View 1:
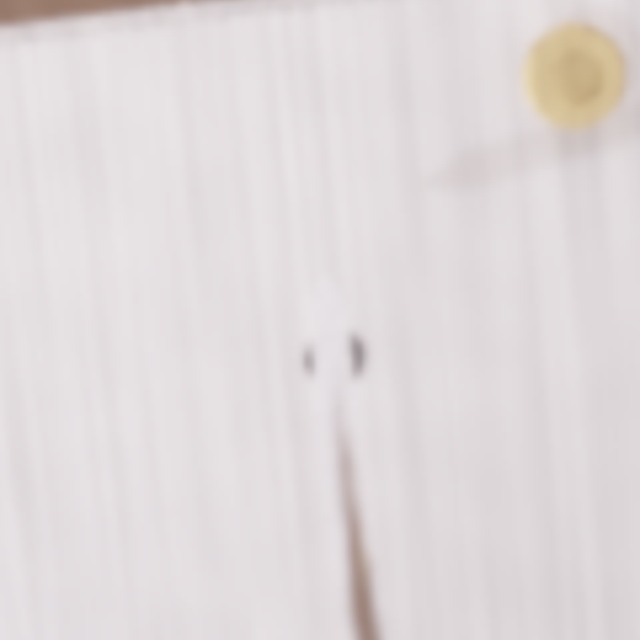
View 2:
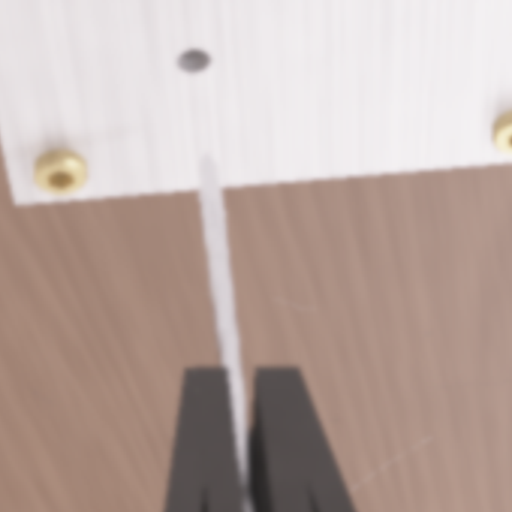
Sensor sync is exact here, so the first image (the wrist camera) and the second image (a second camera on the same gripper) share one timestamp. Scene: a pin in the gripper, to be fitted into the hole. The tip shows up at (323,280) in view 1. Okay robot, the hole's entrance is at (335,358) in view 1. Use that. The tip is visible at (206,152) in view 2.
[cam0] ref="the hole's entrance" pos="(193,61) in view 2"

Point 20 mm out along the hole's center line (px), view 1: (357,409)
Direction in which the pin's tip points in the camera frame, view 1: [0.00, -0.61, 0.79]
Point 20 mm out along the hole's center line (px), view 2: (203,224)
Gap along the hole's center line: 7.1 mm
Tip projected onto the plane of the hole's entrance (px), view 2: (202,97)
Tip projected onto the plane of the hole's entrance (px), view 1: (316,266)
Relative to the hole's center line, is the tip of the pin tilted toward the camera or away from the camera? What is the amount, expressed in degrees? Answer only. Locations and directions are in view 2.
Away, 21.7°
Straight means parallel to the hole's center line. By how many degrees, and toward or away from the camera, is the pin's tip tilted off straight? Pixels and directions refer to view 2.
21.7 degrees, away from the camera.
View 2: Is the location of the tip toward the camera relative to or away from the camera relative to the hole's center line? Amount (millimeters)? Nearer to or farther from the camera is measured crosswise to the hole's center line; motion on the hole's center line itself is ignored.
Away, 5.3 mm
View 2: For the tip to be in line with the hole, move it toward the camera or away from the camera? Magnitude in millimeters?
Toward, 5.3 mm
